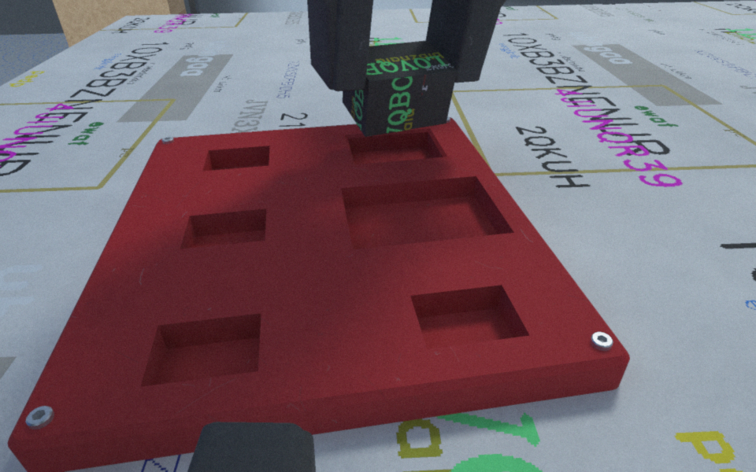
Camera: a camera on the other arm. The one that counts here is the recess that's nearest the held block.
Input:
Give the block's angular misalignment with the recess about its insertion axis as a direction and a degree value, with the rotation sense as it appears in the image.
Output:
anticlockwise 14 deg

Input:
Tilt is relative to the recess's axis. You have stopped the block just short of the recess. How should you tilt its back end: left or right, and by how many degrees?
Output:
Left, 6°

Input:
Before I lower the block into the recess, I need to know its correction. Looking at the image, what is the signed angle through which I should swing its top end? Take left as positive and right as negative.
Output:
6°

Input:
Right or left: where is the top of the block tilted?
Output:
right

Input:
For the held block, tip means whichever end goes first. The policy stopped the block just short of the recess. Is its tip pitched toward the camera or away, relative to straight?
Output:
Its tip is pitched away from the camera.

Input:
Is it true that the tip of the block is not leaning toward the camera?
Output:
Yes
